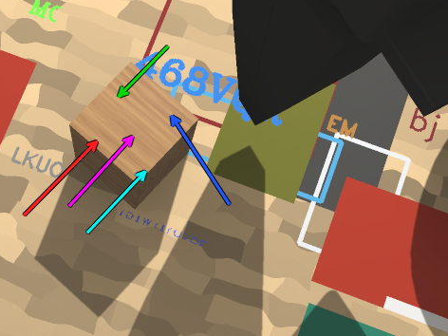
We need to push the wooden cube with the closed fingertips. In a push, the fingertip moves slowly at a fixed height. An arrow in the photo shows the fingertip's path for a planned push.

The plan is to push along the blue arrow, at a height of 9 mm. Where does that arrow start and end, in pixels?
From (228, 203) to (172, 116)

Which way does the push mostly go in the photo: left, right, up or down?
up

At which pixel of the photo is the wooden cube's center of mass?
(132, 139)

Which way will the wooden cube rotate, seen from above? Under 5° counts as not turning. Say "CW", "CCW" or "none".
CCW
